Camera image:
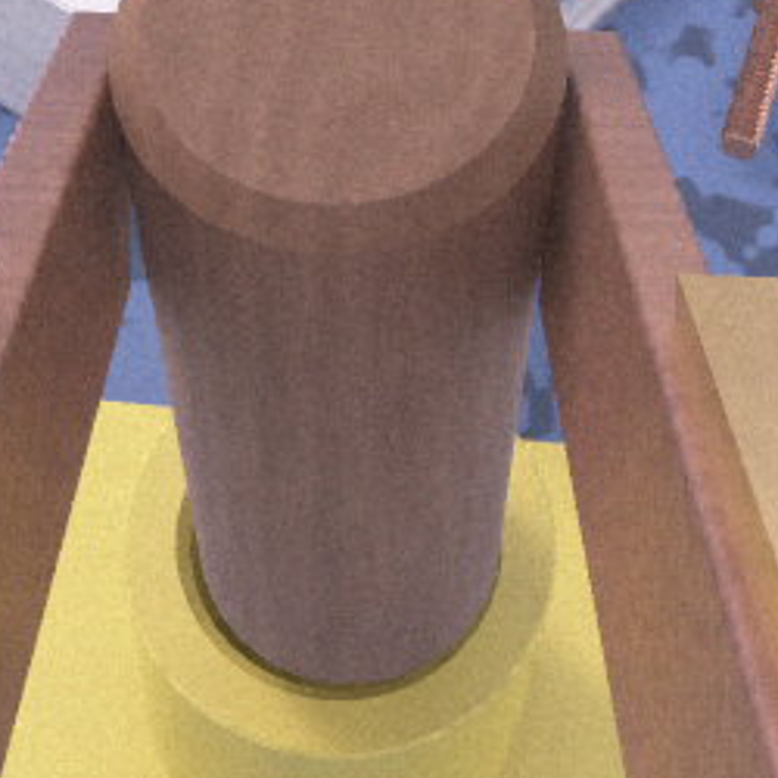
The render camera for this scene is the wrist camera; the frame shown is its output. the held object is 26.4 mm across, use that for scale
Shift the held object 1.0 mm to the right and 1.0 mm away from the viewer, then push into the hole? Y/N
No. That move goes the wrong way. Shift the held object 1.0 mm to the left and 1.0 mm away from the viewer. Then slide it straight in.

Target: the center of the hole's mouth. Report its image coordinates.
(339, 538)

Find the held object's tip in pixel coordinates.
(349, 542)

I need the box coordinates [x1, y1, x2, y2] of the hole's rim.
[189, 402, 487, 685]

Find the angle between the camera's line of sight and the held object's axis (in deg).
19.9

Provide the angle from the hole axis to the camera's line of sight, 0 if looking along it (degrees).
21.5

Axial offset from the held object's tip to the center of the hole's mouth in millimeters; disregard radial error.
1.7 mm

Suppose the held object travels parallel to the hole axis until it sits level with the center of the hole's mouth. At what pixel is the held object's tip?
(349, 549)

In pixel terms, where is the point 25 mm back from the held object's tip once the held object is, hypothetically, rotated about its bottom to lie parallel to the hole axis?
(357, 425)
